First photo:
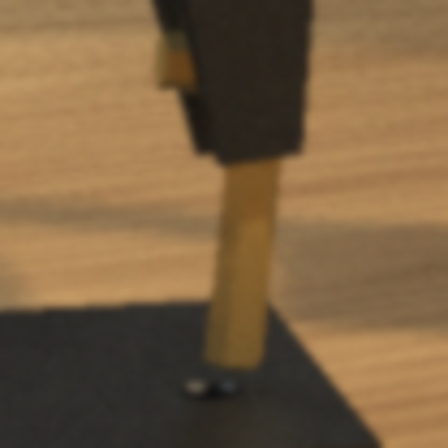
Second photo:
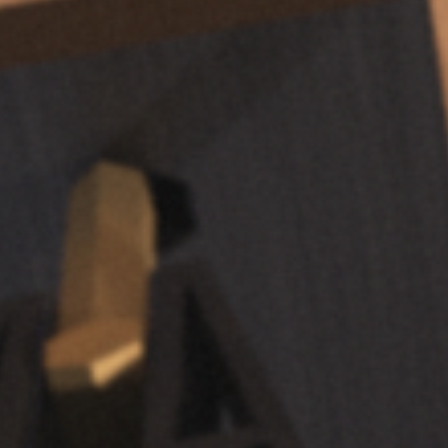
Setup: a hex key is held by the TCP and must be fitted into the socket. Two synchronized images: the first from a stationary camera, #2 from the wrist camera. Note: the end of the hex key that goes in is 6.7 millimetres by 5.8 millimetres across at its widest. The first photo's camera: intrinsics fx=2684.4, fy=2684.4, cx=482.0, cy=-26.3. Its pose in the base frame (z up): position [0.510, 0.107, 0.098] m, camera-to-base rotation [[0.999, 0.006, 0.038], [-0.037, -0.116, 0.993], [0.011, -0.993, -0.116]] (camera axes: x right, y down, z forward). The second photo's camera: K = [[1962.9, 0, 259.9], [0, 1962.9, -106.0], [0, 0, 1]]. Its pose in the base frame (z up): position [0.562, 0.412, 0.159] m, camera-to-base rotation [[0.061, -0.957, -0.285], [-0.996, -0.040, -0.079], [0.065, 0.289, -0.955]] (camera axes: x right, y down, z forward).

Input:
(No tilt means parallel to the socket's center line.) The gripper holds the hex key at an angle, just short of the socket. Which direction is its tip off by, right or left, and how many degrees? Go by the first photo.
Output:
Left, 6 degrees
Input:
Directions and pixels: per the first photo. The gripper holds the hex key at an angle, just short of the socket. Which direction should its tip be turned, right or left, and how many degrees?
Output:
Right, 6 degrees
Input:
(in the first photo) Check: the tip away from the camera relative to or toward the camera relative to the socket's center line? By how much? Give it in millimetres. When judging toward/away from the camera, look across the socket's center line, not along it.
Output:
Away, 3 mm
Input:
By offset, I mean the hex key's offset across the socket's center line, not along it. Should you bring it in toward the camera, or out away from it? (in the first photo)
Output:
In toward the camera
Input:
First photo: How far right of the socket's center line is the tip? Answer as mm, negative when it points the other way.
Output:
3
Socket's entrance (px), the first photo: (210, 391)
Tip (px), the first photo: (232, 363)
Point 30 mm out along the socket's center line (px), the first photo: (210, 132)
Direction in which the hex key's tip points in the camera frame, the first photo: [-0.11, 0.99, 0.11]
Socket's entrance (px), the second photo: (151, 214)
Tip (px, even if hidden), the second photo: (111, 199)
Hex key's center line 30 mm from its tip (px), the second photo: (107, 359)
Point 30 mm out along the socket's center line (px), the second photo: (157, 416)
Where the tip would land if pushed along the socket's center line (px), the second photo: (111, 186)
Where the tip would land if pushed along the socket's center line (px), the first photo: (232, 383)
